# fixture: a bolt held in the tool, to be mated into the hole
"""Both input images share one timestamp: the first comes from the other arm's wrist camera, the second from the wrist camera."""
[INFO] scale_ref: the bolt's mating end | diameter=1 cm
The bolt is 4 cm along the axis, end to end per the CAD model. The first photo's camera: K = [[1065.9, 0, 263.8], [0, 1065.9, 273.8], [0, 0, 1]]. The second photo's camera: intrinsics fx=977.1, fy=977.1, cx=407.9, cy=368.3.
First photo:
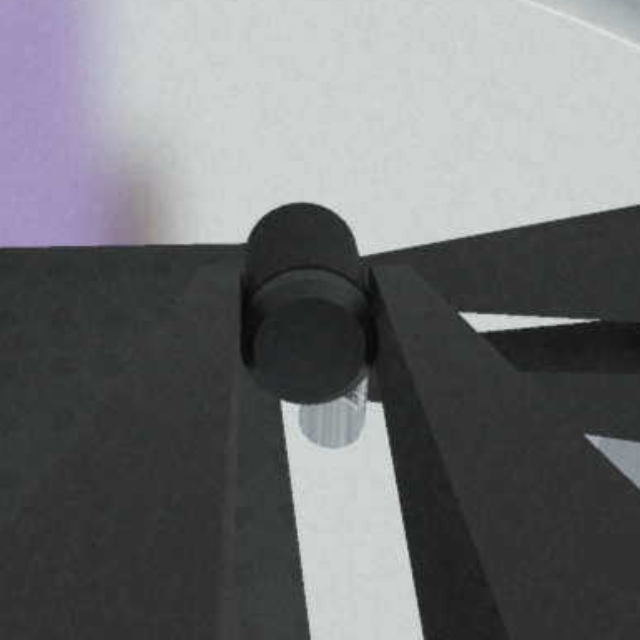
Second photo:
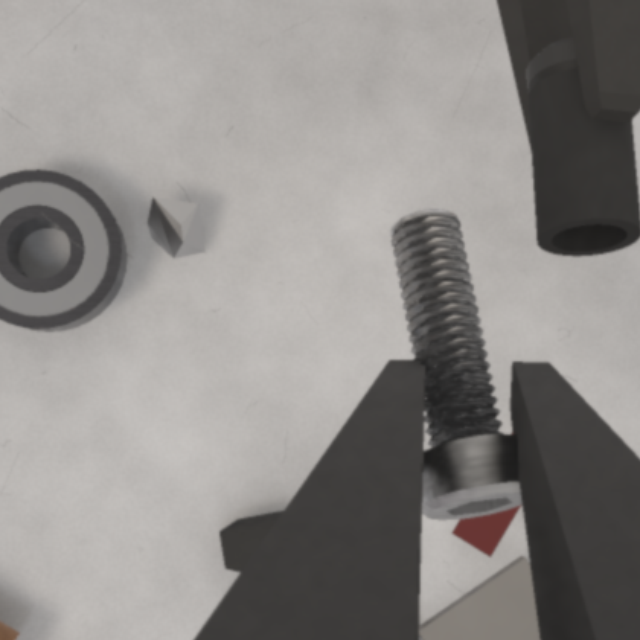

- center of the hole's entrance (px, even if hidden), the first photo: [301, 256]
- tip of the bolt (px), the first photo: [331, 423]
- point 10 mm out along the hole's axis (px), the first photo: [298, 232]
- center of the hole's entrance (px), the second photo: [589, 238]
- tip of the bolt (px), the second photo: [424, 225]
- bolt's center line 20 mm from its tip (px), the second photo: [450, 360]
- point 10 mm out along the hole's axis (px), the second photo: [593, 302]
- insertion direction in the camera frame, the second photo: [-0.03, -0.97, 0.24]
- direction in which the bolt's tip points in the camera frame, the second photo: [-0.17, -0.93, 0.32]
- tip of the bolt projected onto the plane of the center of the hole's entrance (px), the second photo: [423, 213]
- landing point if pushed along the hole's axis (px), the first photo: [331, 429]
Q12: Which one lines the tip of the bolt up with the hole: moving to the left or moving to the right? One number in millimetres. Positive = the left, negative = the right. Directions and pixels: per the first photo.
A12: +1.7
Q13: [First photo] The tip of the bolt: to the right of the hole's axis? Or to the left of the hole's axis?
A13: right
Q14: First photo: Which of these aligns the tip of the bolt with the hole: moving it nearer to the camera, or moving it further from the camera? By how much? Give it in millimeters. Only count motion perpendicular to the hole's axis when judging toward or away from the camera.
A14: 27.2 mm nearer
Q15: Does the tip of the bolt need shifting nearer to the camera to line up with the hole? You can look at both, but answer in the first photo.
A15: yes
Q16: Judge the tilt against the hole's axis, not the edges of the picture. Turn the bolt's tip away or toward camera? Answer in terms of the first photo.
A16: toward
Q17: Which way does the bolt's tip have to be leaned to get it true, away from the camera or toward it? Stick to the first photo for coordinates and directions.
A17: Toward
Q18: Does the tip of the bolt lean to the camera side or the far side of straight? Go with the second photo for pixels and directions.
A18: It leans to the far side, by 4°.
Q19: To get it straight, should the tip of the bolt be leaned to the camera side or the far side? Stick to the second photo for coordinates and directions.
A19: Lean it 4° to the camera side.
